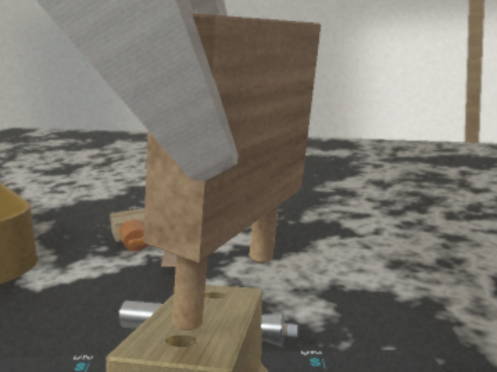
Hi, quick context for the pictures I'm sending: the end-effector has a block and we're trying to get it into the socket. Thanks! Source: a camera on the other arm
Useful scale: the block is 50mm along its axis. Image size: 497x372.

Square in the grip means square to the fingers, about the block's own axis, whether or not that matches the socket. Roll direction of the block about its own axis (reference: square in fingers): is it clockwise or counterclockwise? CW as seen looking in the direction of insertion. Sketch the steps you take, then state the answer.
Across its leading end, its midline runs from (217, 282) to (240, 291)
Square in the fingers, that would run from (216, 284) to (241, 289)
So it's rolled about 18° clockwise
So: clockwise

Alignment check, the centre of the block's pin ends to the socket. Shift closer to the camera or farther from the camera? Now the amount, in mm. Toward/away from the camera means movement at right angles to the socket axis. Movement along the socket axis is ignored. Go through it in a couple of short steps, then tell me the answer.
Leading end at (228, 286), socket at (201, 314)
Gap along the axis ≈ 4.9 mm
Pushed straight in, it lands at (228, 312)
Its miss has a component of 2.6 px farther from the camera
Scale that way ≈ 1.57 px/mm
Offset = 2.6 / 1.57 = 1.7 mm
So: closer, 1.7 mm

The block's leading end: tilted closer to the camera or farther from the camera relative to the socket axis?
farther

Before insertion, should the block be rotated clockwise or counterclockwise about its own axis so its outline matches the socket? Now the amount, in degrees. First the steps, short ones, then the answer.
Across its leading end, its midline runs from (217, 282) to (240, 291)
Matched to the socket, that would run from (216, 284) to (241, 289)
So it's rolled about 19° clockwise
So: counterclockwise, 19°

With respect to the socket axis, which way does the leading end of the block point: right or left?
left

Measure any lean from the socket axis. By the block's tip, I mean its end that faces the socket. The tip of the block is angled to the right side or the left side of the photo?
It is angled to the left side.

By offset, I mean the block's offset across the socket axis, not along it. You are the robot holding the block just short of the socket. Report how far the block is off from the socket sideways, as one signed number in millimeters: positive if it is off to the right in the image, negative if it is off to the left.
+5.2 mm
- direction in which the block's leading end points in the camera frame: [-0.07, 0.97, 0.23]
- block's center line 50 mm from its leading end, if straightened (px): (232, 31)
